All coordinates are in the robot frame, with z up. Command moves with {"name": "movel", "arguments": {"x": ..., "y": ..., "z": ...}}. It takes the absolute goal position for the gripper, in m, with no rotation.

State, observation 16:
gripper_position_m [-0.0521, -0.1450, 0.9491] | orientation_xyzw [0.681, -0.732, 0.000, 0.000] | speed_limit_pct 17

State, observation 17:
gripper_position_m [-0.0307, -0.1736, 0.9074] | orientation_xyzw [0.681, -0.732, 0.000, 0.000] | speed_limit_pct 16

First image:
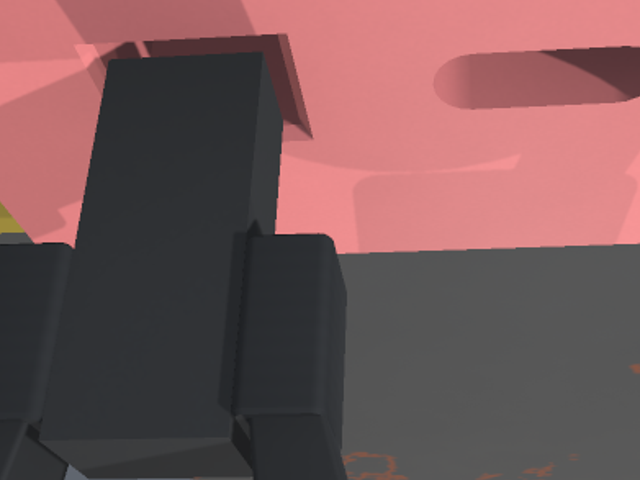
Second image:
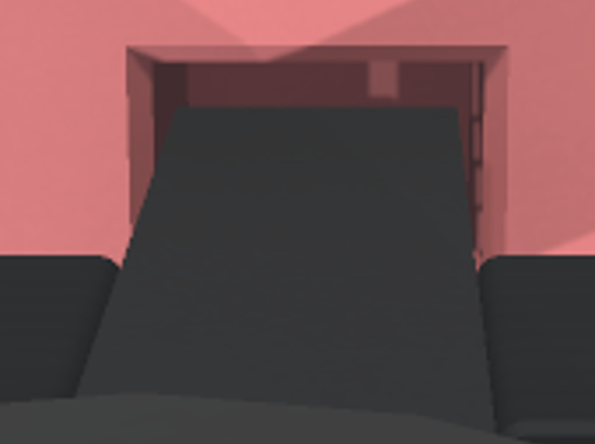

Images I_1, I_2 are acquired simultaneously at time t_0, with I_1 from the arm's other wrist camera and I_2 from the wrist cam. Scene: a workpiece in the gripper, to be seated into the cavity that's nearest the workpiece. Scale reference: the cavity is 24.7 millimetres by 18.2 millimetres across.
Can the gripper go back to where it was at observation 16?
{"name": "movel", "arguments": {"x": -0.0521, "y": -0.1450, "z": 0.9491}}
